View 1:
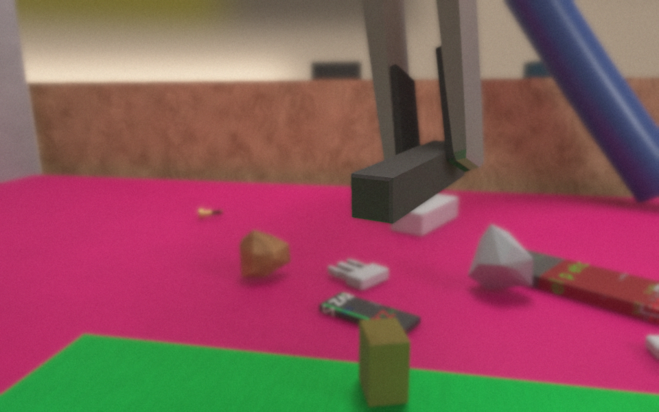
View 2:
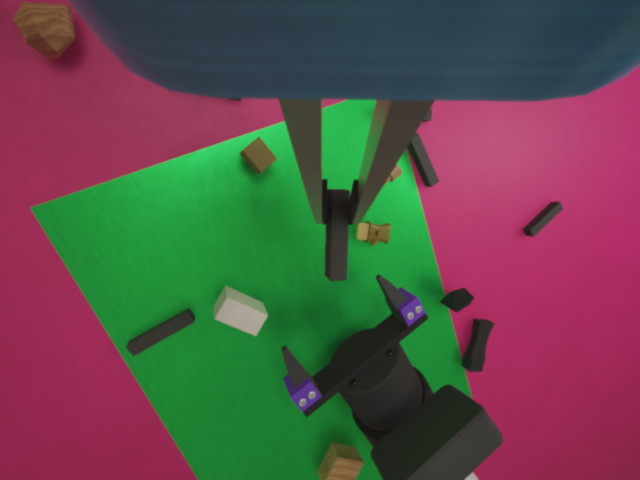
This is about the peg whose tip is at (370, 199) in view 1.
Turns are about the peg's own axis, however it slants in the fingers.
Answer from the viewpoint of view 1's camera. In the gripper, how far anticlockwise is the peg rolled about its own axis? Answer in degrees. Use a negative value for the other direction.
-19
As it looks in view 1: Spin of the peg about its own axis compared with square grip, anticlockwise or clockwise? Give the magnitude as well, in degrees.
19° clockwise
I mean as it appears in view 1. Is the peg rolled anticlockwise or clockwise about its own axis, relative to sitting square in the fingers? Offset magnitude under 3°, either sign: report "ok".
clockwise
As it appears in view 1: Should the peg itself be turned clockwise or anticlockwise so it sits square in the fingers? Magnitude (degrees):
19° anticlockwise
